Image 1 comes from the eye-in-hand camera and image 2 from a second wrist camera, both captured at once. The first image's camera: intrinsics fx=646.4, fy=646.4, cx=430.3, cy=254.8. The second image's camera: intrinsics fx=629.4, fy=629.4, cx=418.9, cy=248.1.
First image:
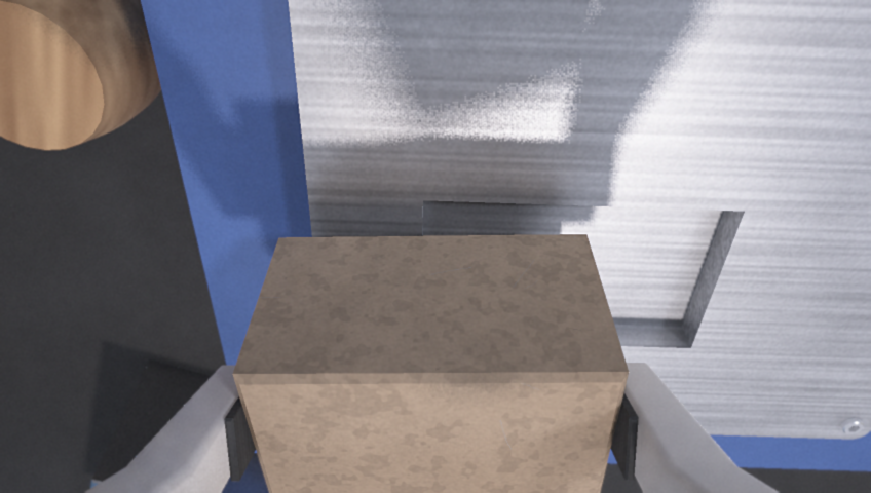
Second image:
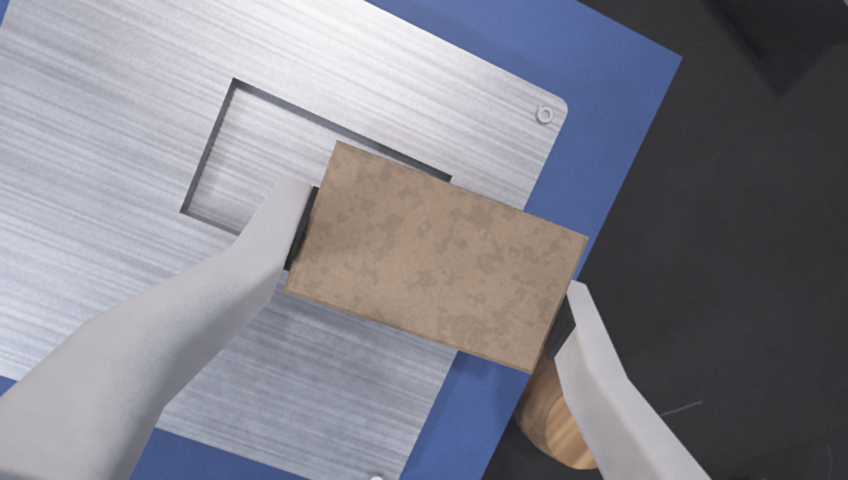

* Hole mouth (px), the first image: (568, 280)
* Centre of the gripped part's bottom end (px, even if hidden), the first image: (433, 298)
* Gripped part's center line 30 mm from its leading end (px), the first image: (431, 430)
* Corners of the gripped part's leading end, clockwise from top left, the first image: (286, 238), (579, 235), (563, 350), (308, 352)
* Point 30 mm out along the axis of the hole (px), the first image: (598, 403)
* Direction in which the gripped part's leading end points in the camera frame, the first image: [0.01, -0.61, 0.79]
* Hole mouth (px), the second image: (318, 193)
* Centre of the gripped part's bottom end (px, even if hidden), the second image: (418, 237)
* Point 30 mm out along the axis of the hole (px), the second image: (314, 207)
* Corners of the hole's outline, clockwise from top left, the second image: (233, 76), (452, 175), (397, 300), (179, 212)
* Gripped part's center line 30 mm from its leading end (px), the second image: (437, 261)
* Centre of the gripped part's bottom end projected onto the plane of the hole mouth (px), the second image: (415, 234)
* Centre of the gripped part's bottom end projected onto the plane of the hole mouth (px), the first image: (434, 277)

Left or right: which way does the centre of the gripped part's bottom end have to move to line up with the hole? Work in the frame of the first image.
Right

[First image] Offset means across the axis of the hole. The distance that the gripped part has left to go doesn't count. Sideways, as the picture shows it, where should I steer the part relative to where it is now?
Further right

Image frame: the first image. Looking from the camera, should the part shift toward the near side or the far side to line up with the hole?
Far side

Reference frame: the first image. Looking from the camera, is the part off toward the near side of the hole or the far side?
Near side

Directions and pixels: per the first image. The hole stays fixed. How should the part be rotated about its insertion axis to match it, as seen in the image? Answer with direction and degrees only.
clockwise 3.1 degrees

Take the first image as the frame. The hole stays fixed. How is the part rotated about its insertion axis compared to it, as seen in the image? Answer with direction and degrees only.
counterclockwise 3.1 degrees
